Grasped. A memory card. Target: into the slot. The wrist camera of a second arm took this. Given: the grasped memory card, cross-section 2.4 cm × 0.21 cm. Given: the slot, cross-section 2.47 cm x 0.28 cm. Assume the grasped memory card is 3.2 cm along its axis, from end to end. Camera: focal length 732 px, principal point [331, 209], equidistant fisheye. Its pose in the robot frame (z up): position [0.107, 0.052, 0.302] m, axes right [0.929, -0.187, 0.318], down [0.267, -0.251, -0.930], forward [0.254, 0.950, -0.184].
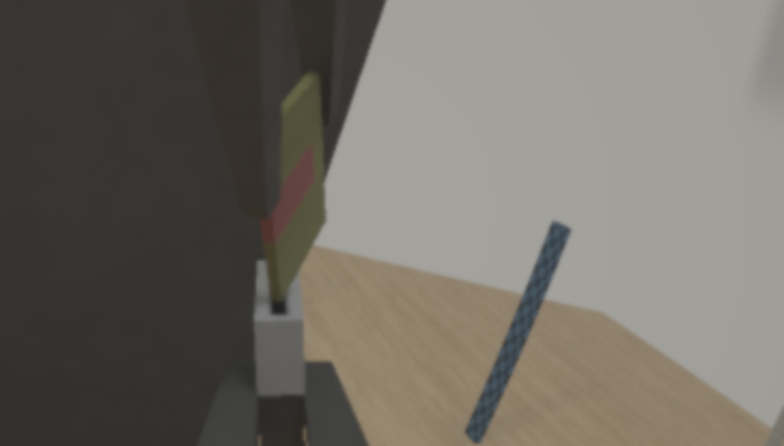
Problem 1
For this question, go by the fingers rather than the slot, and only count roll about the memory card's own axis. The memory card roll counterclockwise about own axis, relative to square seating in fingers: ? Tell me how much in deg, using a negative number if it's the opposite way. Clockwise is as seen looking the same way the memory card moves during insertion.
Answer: -1
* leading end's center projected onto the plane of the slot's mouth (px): [300, 281]

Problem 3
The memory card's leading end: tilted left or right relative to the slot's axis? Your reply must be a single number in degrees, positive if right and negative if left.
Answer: 3

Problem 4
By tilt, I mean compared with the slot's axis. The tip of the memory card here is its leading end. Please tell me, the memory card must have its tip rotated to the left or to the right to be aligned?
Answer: To the left.

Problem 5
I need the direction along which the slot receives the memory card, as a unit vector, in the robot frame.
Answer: [0.32, 0.00, -0.95]
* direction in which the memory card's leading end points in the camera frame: [0.03, 0.81, 0.59]
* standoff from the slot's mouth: 4.4 mm

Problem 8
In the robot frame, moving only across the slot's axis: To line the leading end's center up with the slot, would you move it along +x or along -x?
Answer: -x
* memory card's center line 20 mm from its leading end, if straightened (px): [299, 150]

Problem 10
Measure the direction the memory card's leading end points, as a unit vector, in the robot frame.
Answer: [0.40, 0.35, -0.85]

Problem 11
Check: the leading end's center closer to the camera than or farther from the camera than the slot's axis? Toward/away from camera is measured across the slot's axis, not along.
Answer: farther
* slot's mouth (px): [278, 287]
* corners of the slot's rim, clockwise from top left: [270, 265], [285, 264], [287, 313], [270, 314]

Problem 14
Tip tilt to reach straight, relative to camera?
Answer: 21° toward the camera.
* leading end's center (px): [300, 258]

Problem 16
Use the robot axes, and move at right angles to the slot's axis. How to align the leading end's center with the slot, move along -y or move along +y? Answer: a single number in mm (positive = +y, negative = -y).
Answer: -2.5

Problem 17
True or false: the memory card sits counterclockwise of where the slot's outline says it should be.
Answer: False.

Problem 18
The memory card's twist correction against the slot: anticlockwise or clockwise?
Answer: The twist correction is anticlockwise.
